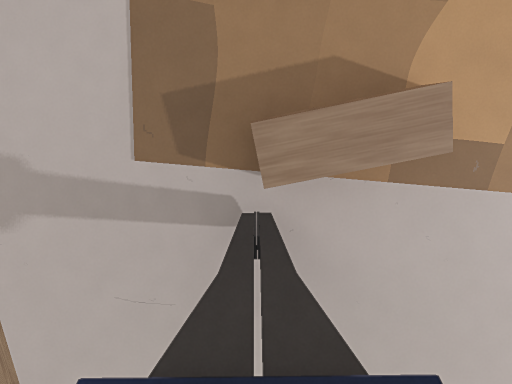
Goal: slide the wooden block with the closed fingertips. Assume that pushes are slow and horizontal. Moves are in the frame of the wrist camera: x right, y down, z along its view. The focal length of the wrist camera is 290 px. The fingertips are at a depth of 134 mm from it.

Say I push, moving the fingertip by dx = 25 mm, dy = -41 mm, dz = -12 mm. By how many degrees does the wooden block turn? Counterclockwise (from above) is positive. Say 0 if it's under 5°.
-31
